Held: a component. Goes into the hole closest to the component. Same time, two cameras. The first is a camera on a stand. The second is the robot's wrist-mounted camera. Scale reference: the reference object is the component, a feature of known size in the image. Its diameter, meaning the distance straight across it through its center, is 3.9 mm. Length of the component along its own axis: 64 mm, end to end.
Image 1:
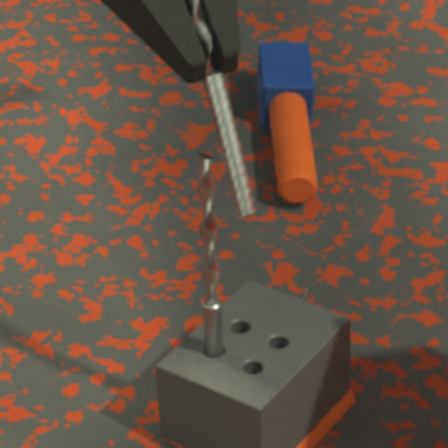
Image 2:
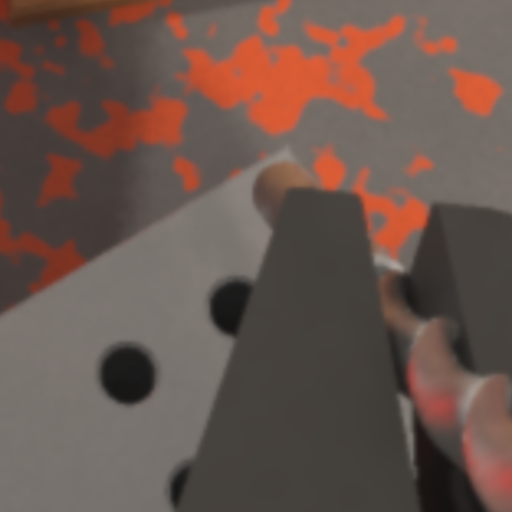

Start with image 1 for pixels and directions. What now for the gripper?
Swing the component's rear end 12 deg right and 20 deg to the near side, pivoting on its leading end. Then slide it straight in.
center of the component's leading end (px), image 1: (247, 214)
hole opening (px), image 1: (252, 366)
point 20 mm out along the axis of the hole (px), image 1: (250, 288)
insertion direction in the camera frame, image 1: [0.06, 0.83, 0.55]
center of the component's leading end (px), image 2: (283, 193)
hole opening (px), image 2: (237, 308)
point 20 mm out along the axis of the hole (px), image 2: (259, 253)
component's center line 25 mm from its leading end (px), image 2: (359, 280)
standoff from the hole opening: 37.6 mm
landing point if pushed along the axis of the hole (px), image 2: (238, 308)
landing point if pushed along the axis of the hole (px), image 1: (252, 366)
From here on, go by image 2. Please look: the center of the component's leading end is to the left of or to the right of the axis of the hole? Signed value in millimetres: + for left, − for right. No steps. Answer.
0.0
